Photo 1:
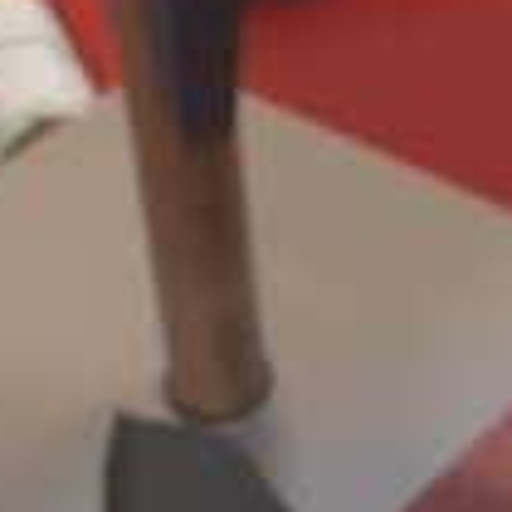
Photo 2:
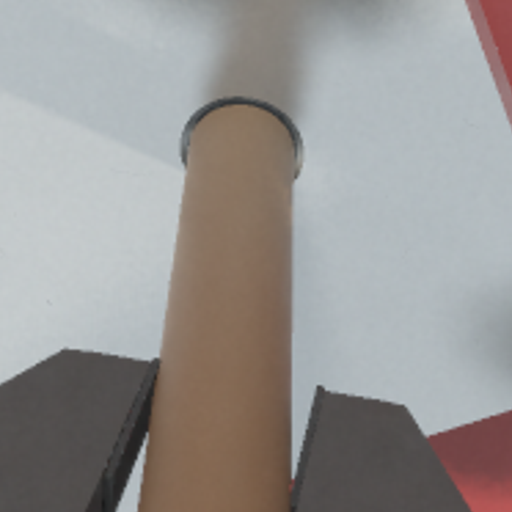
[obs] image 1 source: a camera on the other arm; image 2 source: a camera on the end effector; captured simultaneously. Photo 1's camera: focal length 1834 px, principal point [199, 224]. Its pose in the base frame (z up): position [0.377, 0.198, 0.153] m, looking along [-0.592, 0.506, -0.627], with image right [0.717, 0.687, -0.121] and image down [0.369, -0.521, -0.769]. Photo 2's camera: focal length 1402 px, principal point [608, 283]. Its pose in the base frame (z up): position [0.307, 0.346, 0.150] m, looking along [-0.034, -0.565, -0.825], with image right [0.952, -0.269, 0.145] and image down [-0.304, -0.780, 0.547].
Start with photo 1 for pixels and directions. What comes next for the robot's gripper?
It's lined up and straight, so slide it straight in.
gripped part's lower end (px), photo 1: [218, 378]
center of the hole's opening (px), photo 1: [216, 382]
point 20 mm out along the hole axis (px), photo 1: [192, 234]
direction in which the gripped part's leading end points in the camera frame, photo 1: [0.10, 0.75, 0.65]
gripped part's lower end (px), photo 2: [242, 150]
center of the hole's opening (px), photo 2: [242, 151]
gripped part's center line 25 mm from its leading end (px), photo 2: [232, 286]
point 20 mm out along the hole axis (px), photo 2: [226, 257]
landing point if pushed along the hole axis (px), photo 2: [242, 149]
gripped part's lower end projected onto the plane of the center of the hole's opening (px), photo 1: [218, 381]

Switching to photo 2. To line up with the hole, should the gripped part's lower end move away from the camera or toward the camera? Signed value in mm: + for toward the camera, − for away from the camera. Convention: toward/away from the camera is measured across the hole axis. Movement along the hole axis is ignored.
-0.3

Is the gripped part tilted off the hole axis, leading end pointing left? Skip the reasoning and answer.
yes

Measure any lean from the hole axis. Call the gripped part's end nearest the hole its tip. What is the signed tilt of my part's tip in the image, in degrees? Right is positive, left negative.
-2°
